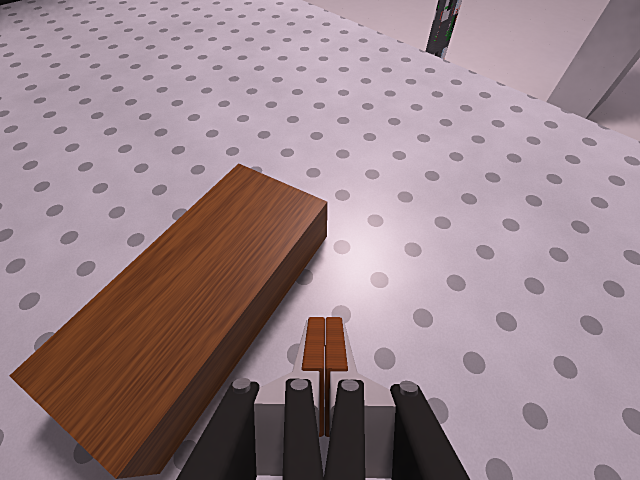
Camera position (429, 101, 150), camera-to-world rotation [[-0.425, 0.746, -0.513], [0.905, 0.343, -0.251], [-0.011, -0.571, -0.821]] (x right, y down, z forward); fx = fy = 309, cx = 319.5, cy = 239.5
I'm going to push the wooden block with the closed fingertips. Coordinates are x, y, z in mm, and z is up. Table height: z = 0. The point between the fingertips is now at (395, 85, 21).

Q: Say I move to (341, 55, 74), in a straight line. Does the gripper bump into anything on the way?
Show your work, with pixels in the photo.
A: Path of the gripper's tip: (325, 344) to (311, 140)
Height above the table: 21 mm to 74 mm
Nothing is in the way.
Answer: No

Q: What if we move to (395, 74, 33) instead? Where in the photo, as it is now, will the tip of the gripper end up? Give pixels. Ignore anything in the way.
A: (298, 322)

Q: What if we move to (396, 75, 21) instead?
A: (302, 336)

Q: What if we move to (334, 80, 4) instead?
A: (362, 249)

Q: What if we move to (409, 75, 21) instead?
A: (286, 366)
